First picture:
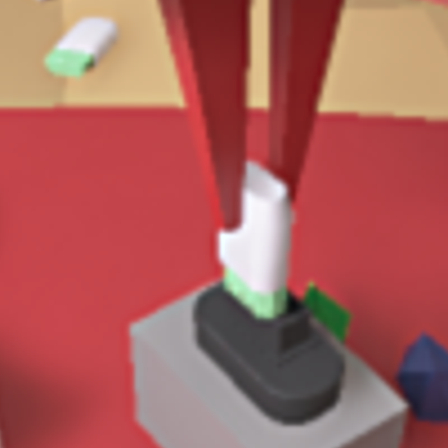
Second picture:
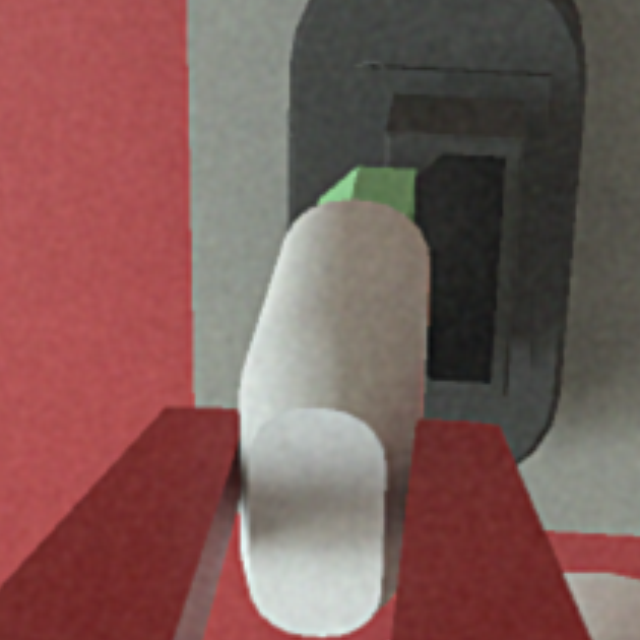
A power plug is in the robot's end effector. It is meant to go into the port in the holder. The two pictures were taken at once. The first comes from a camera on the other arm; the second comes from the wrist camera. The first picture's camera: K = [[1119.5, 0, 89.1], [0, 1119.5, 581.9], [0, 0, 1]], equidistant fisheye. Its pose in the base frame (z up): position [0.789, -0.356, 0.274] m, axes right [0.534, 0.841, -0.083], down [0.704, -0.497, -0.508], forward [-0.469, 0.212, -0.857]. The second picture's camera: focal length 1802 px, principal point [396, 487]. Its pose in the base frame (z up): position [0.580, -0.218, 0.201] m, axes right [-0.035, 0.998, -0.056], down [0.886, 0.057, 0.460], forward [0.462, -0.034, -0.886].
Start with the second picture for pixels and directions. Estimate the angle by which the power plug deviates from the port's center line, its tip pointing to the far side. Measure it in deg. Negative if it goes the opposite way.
-1
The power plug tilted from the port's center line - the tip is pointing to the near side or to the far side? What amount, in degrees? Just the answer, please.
1 degree to the near side
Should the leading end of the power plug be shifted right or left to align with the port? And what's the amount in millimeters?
6.3 mm right
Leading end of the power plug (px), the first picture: [251, 295]
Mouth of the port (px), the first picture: [270, 293]
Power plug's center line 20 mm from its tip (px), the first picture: [254, 239]
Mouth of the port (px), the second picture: [448, 271]
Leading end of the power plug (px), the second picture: [365, 279]
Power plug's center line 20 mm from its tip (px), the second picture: [342, 390]
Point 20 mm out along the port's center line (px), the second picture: [439, 374]
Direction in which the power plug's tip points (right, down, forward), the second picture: [0.06, -0.48, 0.88]
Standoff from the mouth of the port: 2.8 mm
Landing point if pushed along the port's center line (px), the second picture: [367, 266]
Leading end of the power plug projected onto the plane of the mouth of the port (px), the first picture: [251, 303]
